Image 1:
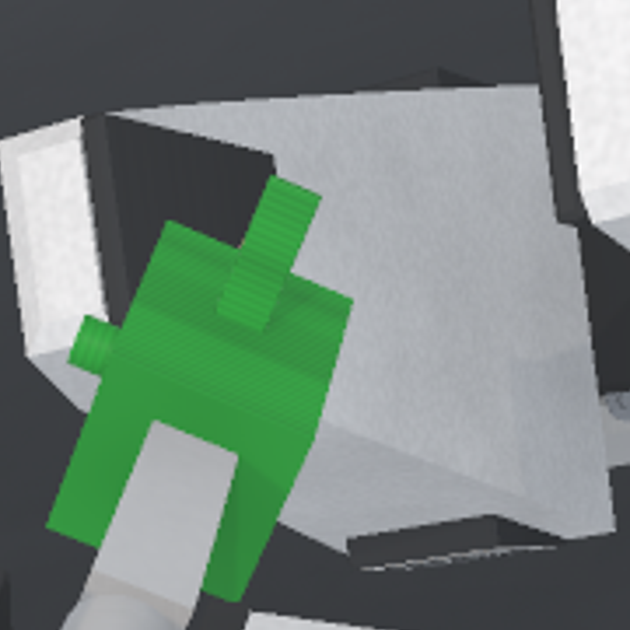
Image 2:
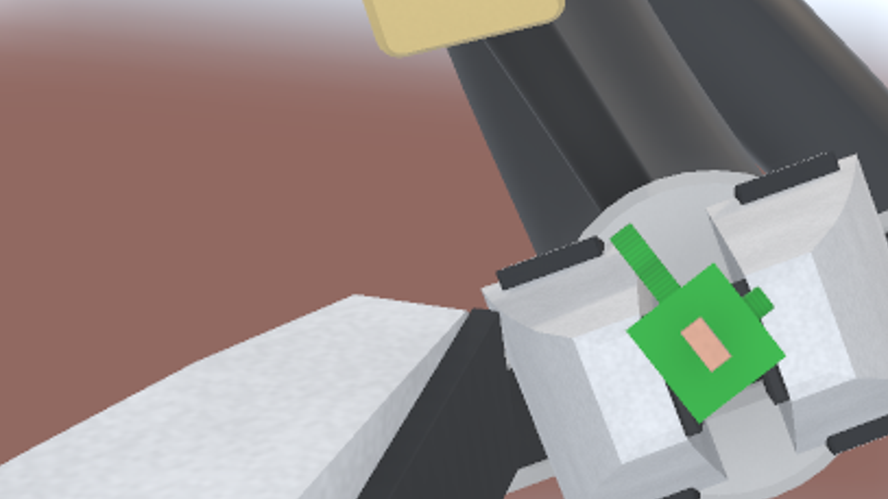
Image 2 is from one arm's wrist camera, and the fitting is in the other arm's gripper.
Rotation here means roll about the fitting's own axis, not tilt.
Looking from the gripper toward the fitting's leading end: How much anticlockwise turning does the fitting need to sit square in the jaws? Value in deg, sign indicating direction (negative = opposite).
+17.6
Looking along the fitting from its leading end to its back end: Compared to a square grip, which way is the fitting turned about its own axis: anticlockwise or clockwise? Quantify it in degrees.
17.6° anticlockwise
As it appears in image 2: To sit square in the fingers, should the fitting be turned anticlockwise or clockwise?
Clockwise
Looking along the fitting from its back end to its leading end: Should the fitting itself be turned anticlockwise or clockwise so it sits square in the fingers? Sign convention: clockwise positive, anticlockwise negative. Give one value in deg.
-17.6
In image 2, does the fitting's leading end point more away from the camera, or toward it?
Toward
